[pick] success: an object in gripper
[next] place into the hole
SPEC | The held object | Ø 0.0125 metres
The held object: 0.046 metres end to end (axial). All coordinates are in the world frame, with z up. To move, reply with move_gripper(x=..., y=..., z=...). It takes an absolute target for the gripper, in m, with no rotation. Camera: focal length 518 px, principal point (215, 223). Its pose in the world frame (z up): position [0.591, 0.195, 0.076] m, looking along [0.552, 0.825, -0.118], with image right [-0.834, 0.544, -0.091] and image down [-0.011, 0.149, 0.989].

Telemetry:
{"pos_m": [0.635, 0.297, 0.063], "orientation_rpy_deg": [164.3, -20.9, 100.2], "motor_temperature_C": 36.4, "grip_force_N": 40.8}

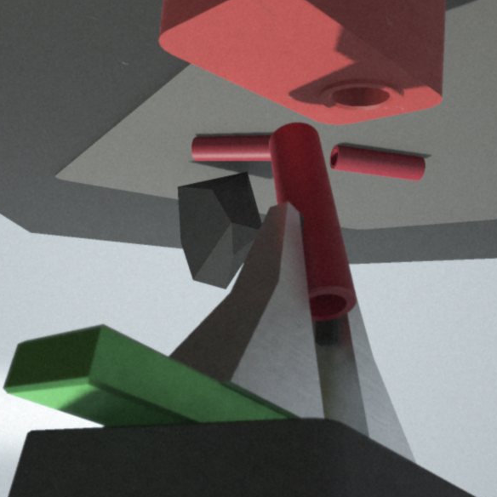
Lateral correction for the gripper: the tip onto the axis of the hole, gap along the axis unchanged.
move_gripper(x=0.620, y=0.300, z=0.063)
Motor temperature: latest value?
36.4 C
